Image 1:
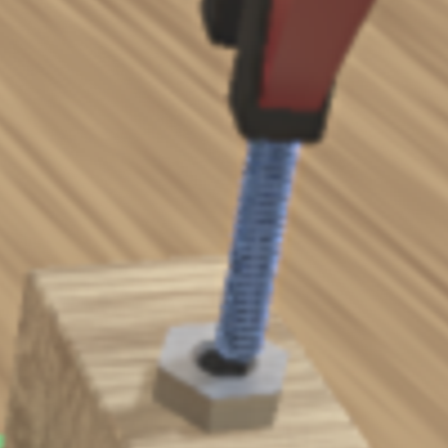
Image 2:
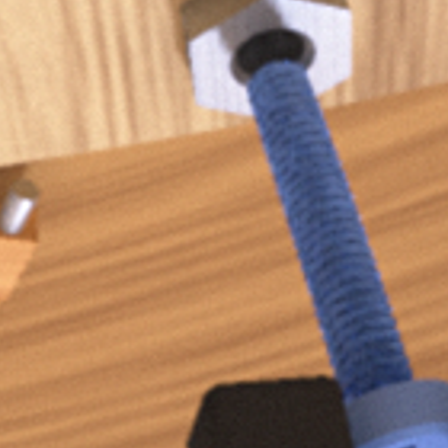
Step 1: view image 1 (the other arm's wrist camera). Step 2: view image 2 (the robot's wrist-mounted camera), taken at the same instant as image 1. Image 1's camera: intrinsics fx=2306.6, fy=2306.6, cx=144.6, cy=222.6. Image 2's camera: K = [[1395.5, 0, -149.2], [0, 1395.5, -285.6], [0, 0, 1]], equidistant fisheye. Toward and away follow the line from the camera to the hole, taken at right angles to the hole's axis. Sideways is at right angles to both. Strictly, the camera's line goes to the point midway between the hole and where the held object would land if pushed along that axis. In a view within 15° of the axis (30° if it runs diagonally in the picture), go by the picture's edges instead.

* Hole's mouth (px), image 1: (223, 359)
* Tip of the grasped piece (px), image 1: (237, 348)
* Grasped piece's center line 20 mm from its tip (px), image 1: (268, 169)
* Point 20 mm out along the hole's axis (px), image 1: (257, 187)
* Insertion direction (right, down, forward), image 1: [-0.14, 0.85, 0.51]
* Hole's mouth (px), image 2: (272, 59)
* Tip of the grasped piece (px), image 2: (276, 82)
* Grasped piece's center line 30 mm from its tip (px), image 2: (388, 421)
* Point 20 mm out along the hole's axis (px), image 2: (327, 273)
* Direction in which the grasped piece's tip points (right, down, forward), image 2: [-0.03, -0.52, 0.85]
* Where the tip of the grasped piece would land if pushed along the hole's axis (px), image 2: (273, 71)
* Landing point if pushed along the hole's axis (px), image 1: (235, 358)

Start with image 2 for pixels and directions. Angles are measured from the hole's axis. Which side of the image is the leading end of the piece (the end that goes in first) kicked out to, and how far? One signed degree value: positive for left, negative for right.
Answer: 3°

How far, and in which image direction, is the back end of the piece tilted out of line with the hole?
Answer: 3° to the right

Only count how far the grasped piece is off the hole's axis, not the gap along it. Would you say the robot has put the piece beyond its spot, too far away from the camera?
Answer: Yes
